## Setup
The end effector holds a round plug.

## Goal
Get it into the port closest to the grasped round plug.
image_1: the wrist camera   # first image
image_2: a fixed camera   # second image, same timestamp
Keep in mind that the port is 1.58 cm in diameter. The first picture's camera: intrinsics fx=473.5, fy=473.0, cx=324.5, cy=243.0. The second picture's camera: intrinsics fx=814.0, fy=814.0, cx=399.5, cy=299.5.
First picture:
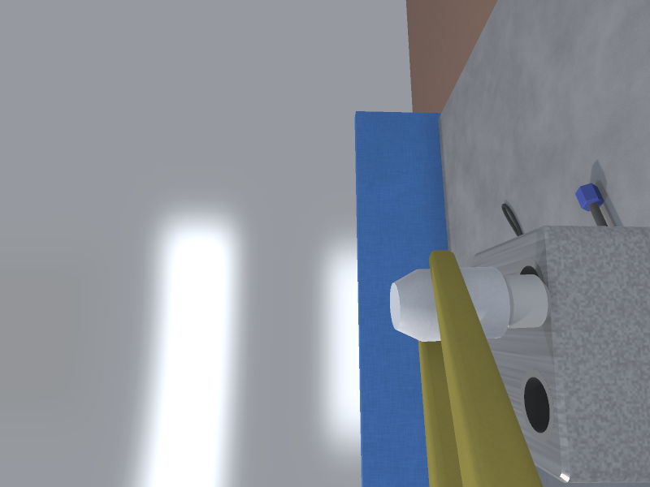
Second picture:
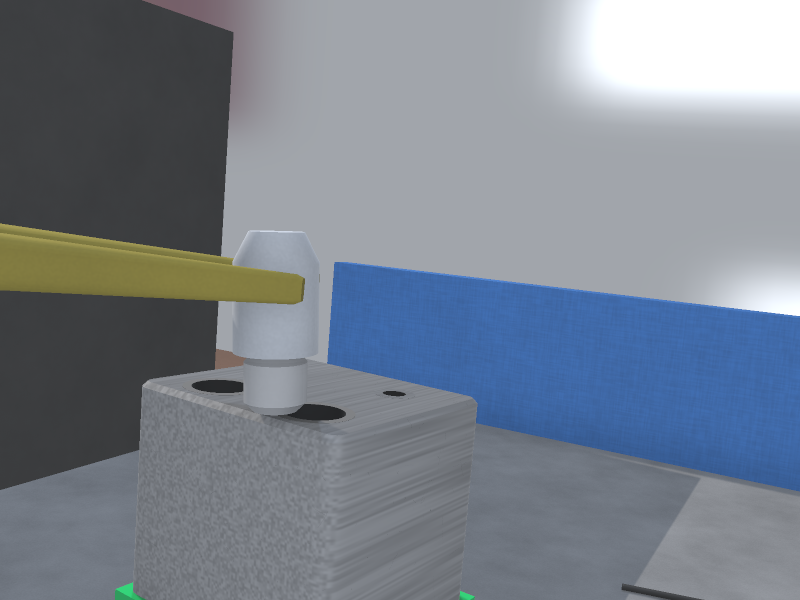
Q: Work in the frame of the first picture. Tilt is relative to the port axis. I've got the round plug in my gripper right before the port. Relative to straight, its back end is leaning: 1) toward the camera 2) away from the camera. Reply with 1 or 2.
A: 1
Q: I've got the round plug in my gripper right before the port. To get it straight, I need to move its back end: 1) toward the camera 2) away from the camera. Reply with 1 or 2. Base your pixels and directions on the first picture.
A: 2
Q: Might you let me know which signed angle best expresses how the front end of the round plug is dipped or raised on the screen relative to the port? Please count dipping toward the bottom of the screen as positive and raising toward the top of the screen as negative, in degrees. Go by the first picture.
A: -2.6°
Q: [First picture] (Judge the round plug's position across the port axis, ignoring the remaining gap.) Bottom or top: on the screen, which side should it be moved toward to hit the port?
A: top
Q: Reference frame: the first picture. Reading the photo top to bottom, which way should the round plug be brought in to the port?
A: Toward the top
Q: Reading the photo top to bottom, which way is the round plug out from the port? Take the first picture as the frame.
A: Toward the bottom
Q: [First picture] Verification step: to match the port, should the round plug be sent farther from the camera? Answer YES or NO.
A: YES
